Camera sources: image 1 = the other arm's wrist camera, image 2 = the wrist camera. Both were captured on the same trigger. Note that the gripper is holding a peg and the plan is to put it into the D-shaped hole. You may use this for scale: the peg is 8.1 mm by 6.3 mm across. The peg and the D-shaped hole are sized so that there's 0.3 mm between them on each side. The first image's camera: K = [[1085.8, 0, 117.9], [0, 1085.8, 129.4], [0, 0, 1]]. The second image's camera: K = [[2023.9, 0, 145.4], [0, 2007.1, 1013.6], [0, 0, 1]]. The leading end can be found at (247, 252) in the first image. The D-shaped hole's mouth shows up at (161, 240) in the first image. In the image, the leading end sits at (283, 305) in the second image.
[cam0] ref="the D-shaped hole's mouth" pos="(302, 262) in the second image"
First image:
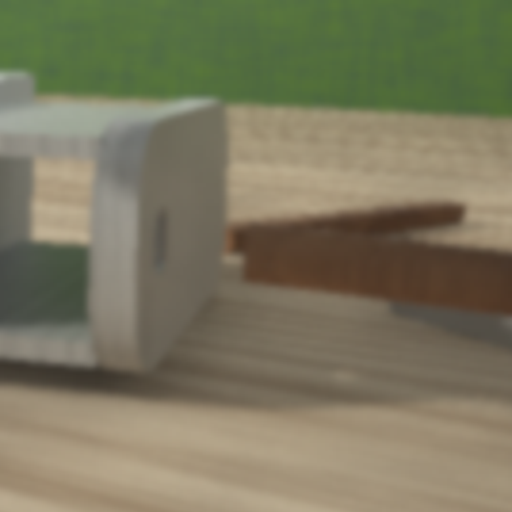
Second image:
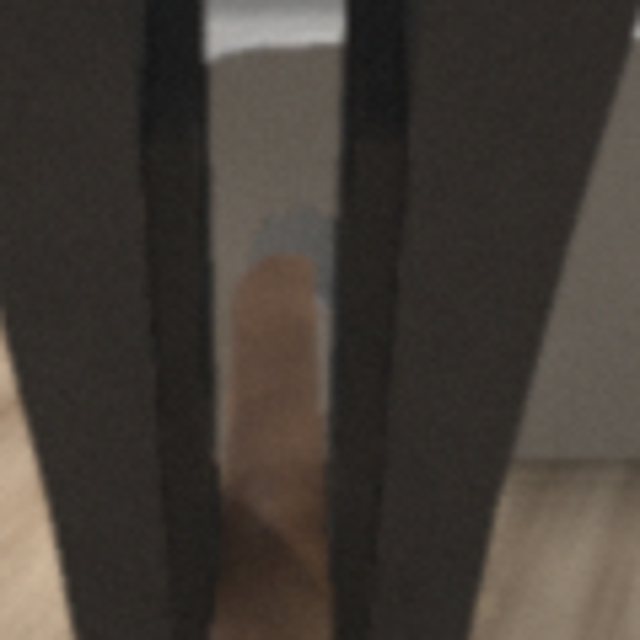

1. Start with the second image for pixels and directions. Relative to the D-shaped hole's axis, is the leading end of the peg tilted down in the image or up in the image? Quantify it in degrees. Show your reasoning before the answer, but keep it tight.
Leading end at (283, 305)
50 mm back along its center line: (285, 568)
If it were straight, that would be at (277, 525)
The difference has a component of 43.1 px down in the image
At about 16.3 px/mm, that's 43.1 / 16.3 = 2.6 mm
Its rear end leans asin(2.6 / 50) = 3° that way, so its leading end points up in the image
So: up, 3 deg
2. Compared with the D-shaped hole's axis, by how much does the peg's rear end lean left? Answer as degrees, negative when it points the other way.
-1
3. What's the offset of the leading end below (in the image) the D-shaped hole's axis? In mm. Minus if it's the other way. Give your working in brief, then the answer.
Leading end at (283, 305), D-shaped hole at (302, 262)
Gap along the axis ≈ 11.9 mm
Pushed straight in, it lands at (284, 268)
Its miss has a component of 6.8 px down in the image
Scale that way ≈ 12.35 px/mm
Offset = 6.8 / 12.35 = 0.6 mm
So: 0.6
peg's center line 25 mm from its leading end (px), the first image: (445, 275)
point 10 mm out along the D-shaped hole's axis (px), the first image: (234, 245)
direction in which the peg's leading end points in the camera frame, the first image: [-0.97, -0.09, 0.24]
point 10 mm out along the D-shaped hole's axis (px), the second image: (302, 292)
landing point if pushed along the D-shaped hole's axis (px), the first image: (159, 246)
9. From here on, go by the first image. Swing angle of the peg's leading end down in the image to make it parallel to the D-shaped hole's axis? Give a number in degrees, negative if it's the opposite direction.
3
